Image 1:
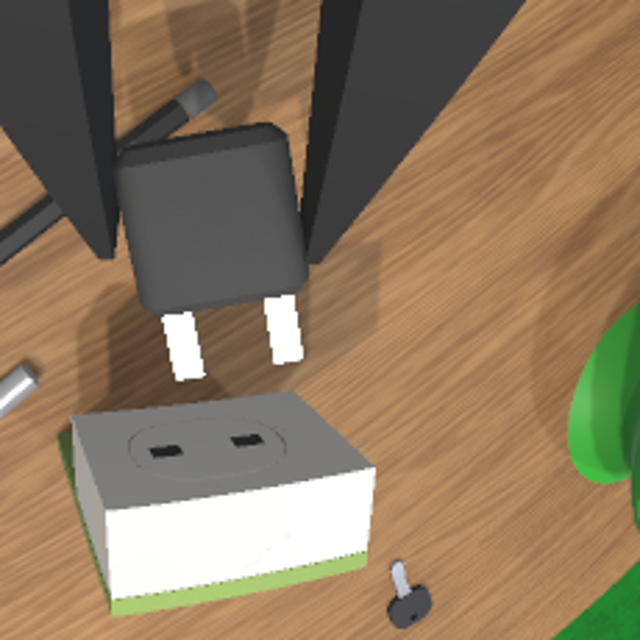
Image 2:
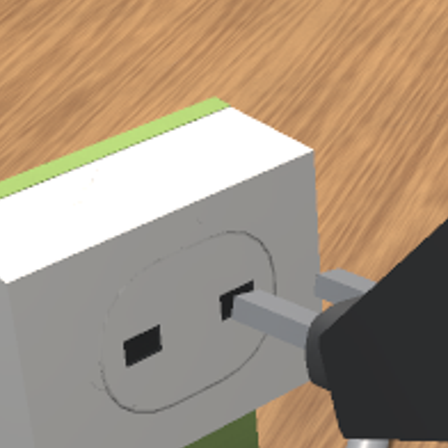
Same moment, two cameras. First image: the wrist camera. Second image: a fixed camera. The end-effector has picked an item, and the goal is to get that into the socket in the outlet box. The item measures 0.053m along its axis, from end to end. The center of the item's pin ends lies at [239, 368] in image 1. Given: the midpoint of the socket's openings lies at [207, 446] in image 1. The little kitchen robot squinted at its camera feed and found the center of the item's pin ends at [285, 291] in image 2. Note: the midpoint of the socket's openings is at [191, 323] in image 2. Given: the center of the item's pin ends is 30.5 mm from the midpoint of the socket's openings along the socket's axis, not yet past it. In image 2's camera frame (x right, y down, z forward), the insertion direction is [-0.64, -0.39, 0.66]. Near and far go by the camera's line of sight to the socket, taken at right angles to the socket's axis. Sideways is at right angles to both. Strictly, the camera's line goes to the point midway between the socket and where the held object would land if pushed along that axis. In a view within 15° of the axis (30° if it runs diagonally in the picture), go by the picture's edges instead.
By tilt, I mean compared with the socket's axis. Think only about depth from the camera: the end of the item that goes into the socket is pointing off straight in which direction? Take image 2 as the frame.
Toward the camera
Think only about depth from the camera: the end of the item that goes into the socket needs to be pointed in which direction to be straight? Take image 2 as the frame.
Away from the camera
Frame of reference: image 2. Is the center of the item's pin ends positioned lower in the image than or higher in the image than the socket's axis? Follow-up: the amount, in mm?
higher, 14 mm
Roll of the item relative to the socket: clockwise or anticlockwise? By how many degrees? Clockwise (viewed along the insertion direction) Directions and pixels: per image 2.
clockwise, 18 degrees
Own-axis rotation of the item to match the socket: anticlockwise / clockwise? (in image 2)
anticlockwise
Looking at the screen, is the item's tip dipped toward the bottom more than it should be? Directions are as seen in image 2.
Yes
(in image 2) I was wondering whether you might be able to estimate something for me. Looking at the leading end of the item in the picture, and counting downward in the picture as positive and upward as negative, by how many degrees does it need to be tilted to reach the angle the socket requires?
-8°
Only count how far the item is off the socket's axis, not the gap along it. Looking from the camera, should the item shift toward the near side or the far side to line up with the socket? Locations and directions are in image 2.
Far side
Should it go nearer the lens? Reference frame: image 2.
No
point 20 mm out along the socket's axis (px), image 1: [207, 376]
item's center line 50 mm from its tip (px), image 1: [198, 148]
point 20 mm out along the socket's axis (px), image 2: [257, 367]
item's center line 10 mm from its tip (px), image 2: [332, 310]
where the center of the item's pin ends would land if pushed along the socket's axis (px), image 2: [178, 226]
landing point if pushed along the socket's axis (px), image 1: [237, 485]
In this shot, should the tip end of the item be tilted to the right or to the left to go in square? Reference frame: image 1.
It should be tilted to the left.
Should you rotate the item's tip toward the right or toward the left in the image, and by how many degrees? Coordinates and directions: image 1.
Toward the left, 11°
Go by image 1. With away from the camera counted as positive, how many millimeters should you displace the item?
20 mm
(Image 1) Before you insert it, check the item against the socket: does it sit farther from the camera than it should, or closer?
Closer
